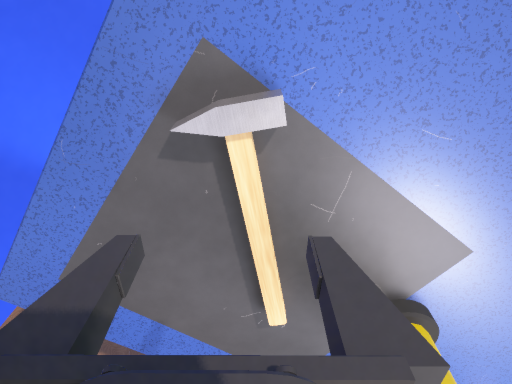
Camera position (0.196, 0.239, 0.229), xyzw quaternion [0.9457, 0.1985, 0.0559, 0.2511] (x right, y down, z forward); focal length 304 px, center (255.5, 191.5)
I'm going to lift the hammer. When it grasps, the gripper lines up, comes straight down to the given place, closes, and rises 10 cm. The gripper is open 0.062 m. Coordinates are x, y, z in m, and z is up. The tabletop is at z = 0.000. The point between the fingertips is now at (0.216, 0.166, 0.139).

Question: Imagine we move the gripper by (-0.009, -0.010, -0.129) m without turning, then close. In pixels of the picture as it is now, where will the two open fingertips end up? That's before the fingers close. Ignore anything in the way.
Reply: (181, 138) and (263, 139)

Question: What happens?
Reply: It's held firmly, and lifts cleanly.

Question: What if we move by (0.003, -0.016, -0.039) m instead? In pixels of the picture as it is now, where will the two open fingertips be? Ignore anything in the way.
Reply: (165, 220) and (286, 221)

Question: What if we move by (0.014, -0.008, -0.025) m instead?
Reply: (184, 231) and (316, 232)

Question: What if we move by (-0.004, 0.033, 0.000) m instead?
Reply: (154, 168) and (343, 170)
